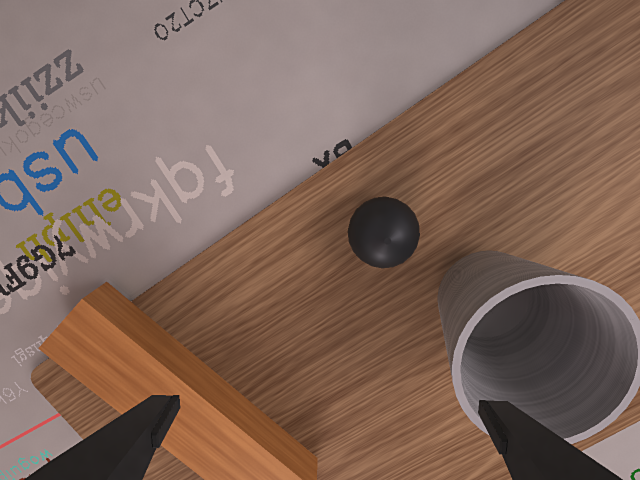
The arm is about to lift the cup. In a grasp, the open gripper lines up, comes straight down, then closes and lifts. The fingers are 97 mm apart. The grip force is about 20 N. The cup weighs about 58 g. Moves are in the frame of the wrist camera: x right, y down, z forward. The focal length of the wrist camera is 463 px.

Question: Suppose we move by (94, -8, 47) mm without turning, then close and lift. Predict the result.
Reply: It's held firmly, and lifts cleanly.

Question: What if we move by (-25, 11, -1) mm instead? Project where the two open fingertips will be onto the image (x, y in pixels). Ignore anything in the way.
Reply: (102, 435) and (400, 440)

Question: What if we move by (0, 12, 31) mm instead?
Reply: (204, 404) and (451, 408)
